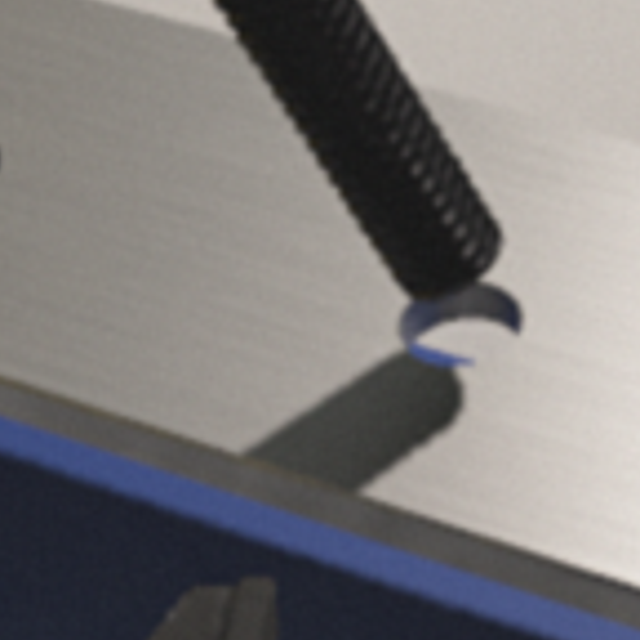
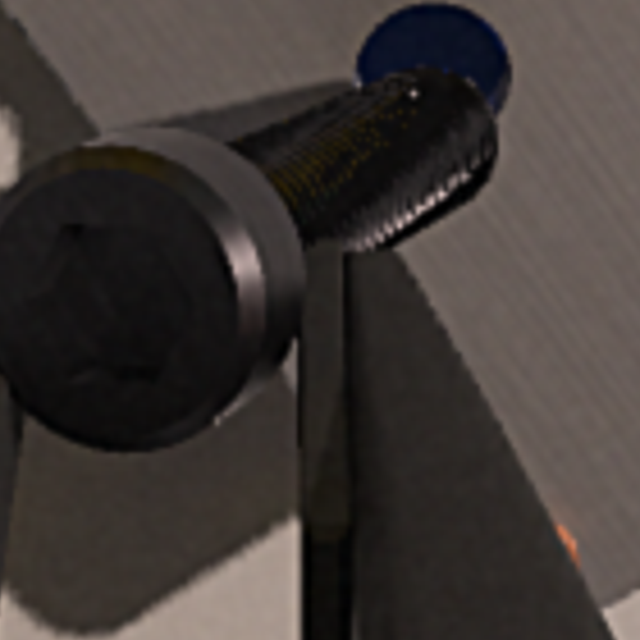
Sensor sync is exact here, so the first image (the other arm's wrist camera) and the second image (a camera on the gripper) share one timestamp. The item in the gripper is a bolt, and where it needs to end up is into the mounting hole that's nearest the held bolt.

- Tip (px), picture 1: (453, 262)
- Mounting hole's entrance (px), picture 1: (460, 322)
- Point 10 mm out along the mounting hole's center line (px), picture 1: (445, 207)
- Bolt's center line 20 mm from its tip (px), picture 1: (302, 25)
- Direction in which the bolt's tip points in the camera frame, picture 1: [0.43, 0.66, 0.62]
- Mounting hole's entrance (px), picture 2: (433, 76)
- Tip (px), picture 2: (429, 138)
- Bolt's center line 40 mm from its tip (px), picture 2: (179, 267)
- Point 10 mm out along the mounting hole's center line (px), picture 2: (440, 145)
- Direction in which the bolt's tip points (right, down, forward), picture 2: [0.30, -0.15, 0.94]
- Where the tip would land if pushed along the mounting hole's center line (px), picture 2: (424, 95)
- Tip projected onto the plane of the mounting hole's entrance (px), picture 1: (462, 334)

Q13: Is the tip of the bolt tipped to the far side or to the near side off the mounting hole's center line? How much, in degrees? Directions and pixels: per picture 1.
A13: Near side, 6°

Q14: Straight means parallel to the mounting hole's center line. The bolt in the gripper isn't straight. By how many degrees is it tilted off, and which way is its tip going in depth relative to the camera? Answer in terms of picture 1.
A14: 6°, tip toward the camera

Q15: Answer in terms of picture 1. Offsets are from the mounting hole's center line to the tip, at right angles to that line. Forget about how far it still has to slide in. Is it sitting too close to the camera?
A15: Yes

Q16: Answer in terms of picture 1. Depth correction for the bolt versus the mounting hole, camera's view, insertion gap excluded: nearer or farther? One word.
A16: farther
